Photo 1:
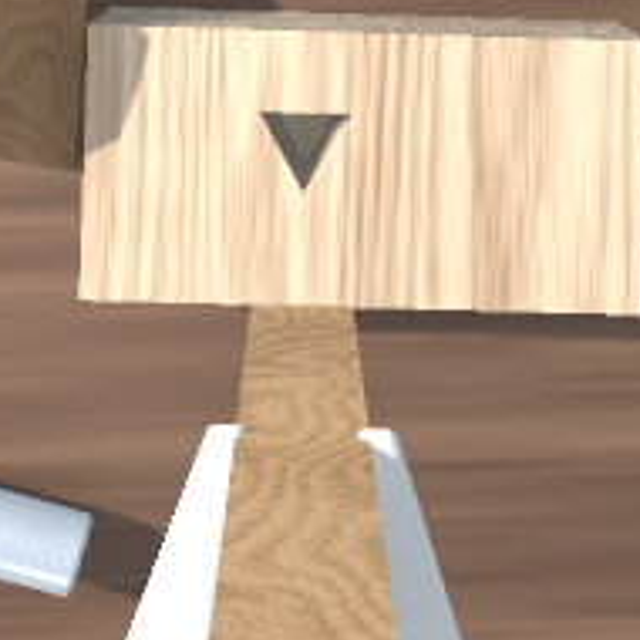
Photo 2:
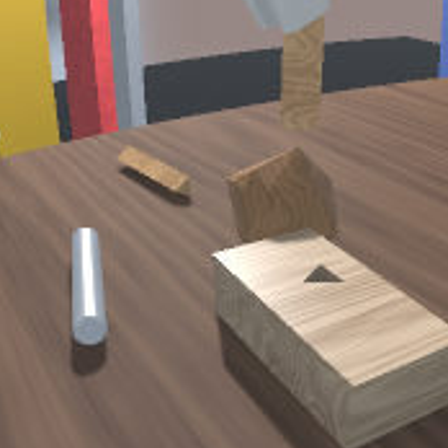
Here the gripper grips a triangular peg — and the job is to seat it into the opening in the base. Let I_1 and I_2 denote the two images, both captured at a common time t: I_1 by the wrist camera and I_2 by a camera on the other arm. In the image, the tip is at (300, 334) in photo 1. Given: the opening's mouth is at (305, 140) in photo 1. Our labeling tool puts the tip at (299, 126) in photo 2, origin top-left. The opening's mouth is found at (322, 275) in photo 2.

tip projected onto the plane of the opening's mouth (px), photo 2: (297, 283)
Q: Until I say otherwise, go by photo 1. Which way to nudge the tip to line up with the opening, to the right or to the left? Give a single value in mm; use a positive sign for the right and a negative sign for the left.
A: 0.3
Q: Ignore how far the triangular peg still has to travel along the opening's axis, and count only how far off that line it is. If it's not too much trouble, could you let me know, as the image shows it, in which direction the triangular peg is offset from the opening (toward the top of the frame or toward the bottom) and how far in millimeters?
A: Toward the bottom of the frame, 10.7 mm
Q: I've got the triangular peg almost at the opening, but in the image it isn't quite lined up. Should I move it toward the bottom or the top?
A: top
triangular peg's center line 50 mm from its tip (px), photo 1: (301, 541)
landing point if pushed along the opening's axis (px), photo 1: (303, 207)
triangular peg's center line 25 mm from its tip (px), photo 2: (302, 46)
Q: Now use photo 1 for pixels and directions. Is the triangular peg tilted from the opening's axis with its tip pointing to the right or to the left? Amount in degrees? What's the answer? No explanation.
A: left, 1 deg
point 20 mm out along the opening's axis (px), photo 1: (305, 169)
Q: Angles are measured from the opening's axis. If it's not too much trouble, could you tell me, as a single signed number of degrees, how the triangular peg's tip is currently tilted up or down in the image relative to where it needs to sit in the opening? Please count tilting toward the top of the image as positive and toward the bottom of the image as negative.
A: -2°
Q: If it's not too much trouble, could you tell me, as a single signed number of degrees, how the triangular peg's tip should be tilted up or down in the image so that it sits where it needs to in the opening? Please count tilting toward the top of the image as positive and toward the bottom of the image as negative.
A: +2°
